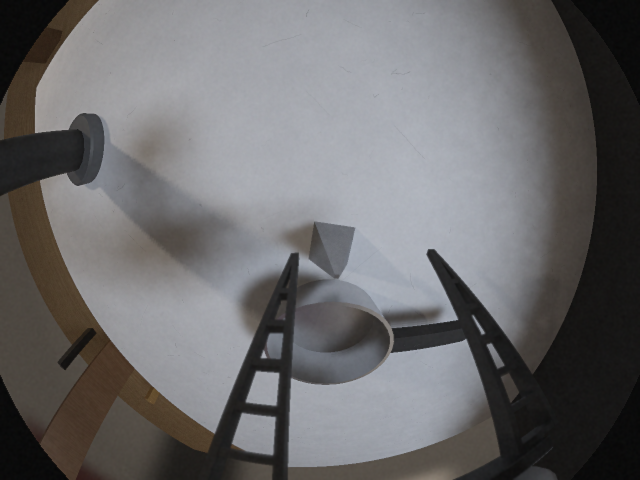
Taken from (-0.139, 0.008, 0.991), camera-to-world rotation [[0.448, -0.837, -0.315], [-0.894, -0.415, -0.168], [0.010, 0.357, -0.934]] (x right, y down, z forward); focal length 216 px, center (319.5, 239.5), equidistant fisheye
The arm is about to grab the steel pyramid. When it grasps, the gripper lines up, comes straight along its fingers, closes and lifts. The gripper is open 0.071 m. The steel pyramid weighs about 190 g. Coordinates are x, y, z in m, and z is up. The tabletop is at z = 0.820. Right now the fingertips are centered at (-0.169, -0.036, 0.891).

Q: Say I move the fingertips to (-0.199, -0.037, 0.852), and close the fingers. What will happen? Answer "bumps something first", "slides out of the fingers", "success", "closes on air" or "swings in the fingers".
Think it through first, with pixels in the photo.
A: Open fingertips: (287, 266) and (382, 264)
Their height above the table: 0.032 m
Way in: clear.
The fingers overlap it by 0.011 m from their tips.
Width at the pads: 0.016 m
Once gripped, the pads press on it about 20° from head-on.
Weight: about 190 g
Center of mass: (332, 250)
The pads can hold that.
Answer: success

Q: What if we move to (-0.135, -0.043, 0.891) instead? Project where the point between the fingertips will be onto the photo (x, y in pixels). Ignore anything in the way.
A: (411, 203)

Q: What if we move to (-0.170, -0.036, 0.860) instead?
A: (357, 235)

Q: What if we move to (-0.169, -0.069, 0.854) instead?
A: (393, 250)

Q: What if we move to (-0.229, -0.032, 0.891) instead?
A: (310, 327)

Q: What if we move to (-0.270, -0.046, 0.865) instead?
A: (305, 342)

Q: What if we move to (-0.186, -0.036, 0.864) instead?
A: (345, 258)

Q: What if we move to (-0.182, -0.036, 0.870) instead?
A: (349, 257)

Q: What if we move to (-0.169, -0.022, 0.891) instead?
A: (343, 242)
